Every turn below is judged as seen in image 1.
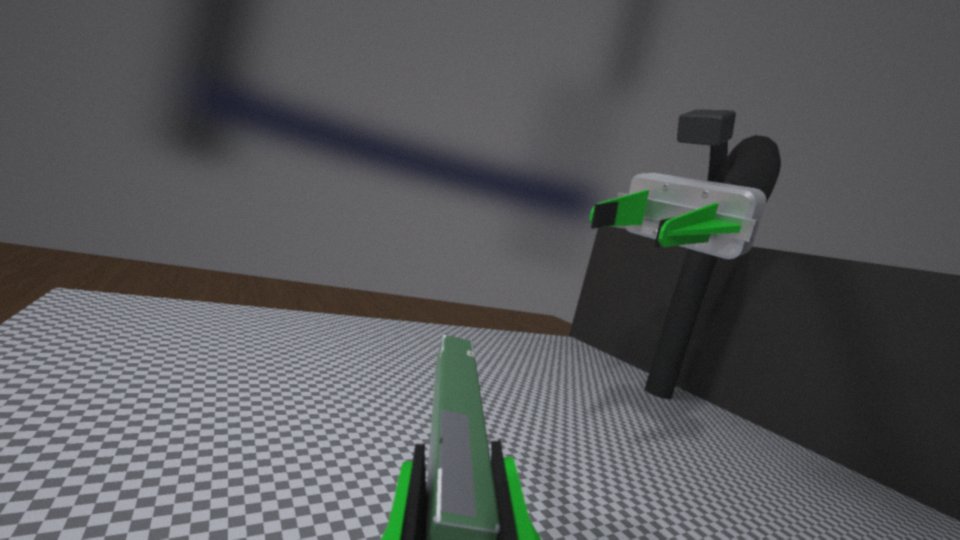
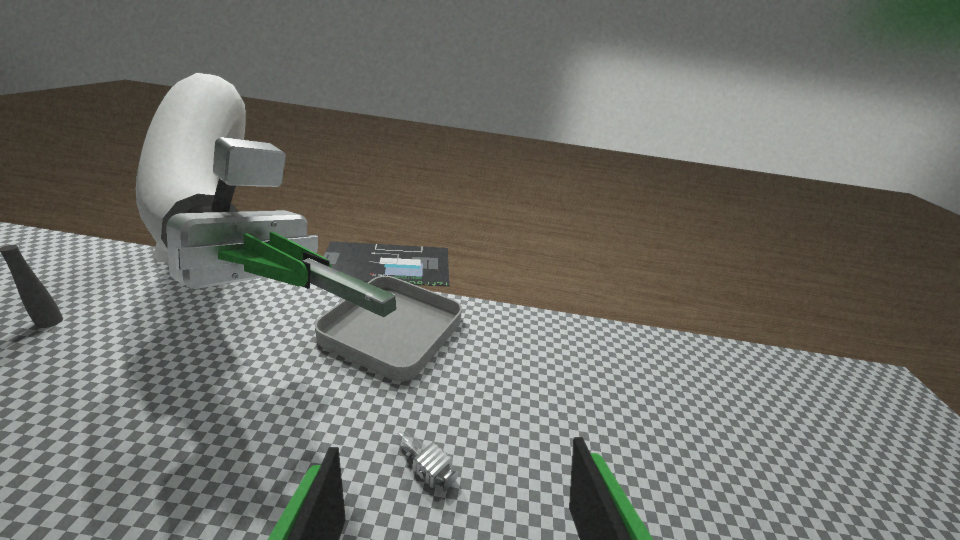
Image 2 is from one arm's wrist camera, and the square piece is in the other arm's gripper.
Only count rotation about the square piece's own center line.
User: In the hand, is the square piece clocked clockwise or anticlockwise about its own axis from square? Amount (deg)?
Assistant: Clockwise, 15°
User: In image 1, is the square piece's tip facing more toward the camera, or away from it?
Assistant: Away
